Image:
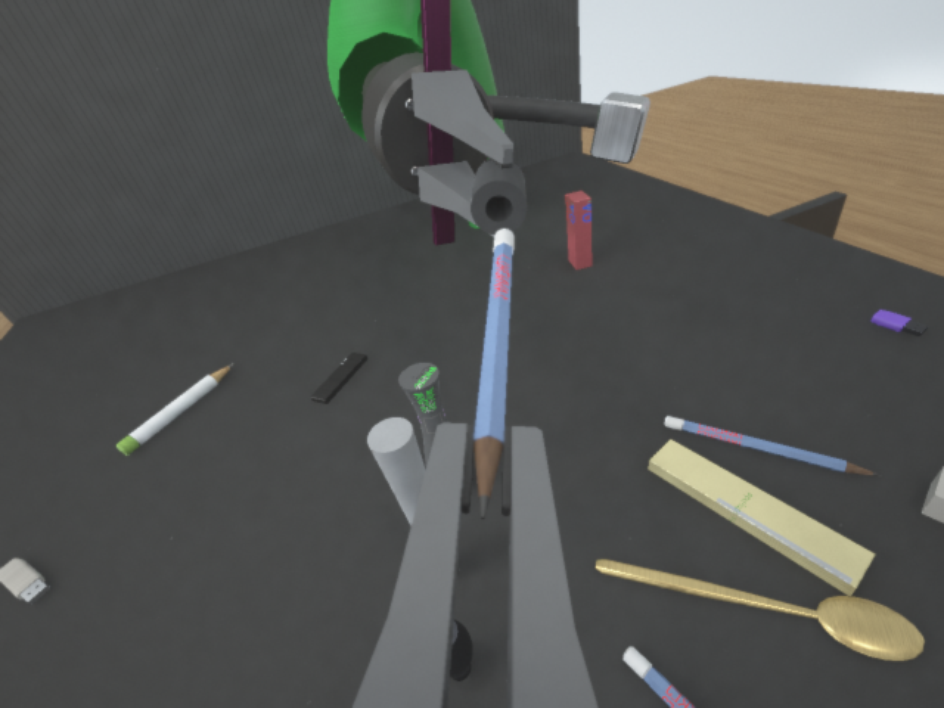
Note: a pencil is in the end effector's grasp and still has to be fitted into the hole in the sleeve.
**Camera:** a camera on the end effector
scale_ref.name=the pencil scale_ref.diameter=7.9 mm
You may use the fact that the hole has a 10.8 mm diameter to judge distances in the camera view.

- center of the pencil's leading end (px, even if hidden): [504, 236]
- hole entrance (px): [498, 208]
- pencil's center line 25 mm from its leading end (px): [502, 267]
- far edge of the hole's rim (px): [498, 221]
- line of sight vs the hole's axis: 23°
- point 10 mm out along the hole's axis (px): [498, 219]
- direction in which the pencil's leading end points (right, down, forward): [0.08, -0.64, 0.76]
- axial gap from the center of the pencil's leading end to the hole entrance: 1 mm
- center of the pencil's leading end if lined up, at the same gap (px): [498, 209]
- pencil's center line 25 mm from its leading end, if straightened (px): [504, 267]
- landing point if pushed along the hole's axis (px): [504, 235]

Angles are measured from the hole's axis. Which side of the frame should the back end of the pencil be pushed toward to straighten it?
Right

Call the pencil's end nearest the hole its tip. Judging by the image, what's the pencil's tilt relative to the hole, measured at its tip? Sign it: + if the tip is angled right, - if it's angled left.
2°

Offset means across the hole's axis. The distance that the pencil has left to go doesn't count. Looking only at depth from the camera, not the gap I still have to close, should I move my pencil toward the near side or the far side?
Toward the near side.

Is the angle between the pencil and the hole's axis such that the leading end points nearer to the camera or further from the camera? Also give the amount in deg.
0°
